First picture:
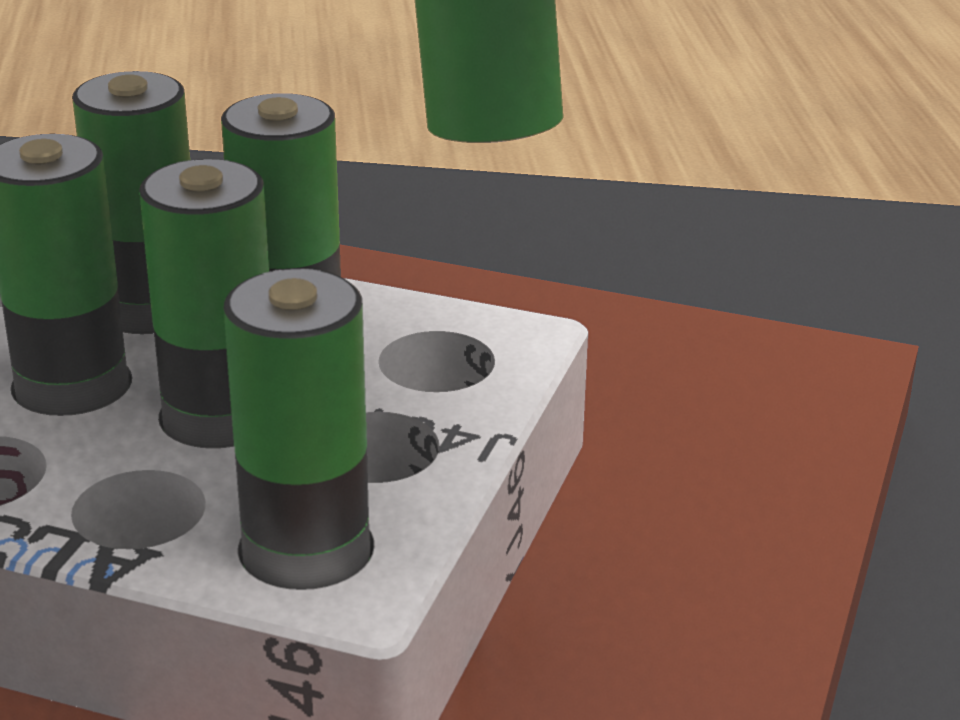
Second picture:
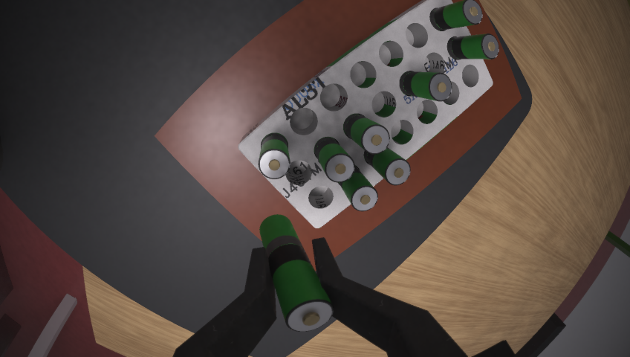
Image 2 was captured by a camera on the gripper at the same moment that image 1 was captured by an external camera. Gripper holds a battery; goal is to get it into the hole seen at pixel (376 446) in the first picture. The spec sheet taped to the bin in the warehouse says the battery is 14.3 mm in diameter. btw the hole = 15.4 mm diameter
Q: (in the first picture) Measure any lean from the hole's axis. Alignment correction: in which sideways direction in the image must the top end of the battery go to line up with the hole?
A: Right
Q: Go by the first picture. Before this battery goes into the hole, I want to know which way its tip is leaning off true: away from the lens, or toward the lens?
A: Toward the lens
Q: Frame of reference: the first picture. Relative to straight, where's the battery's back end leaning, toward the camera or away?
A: It's leaning away from the camera.
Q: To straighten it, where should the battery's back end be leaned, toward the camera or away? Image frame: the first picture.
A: It should be leaned toward the camera.
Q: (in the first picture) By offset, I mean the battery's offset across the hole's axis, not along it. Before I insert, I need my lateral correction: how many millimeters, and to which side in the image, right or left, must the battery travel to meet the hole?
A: 13.6 mm, left
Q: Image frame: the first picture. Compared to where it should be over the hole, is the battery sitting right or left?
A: right
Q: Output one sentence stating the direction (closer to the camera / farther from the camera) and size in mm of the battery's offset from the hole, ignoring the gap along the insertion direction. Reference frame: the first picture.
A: The battery is 8.3 mm closer to the camera.
